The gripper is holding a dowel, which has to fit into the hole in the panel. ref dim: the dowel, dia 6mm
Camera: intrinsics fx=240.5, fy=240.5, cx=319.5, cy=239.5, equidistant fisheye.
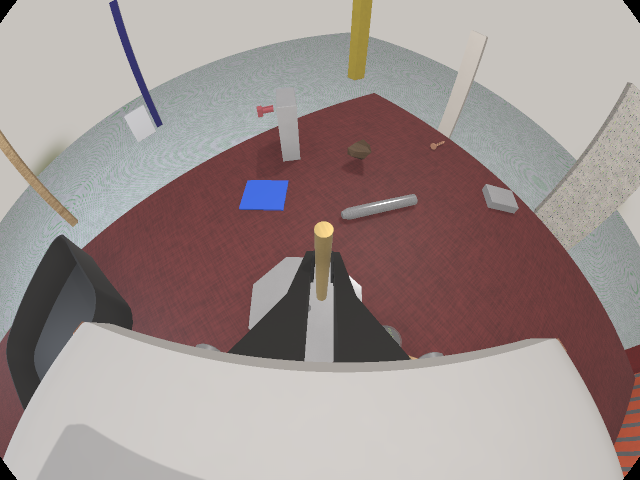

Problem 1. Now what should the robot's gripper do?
Shift the dowel 11 mm left and 6 mm toward the top of the picture. Then slide it straight in.
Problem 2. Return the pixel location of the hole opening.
(306, 308)
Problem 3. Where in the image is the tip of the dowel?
(321, 295)
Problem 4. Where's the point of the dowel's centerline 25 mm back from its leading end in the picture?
(322, 281)
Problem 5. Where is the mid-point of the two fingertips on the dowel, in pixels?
(322, 255)
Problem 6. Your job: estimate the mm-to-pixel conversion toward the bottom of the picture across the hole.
1.2
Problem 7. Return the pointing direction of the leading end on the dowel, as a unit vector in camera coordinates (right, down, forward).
[0.00, 0.50, 0.87]
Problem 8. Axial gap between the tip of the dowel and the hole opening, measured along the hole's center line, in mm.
Hard to tell from nearly end-on: about 41 to 62 mm. A side view would help.
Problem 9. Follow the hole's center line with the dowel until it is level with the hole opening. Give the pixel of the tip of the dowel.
(320, 315)
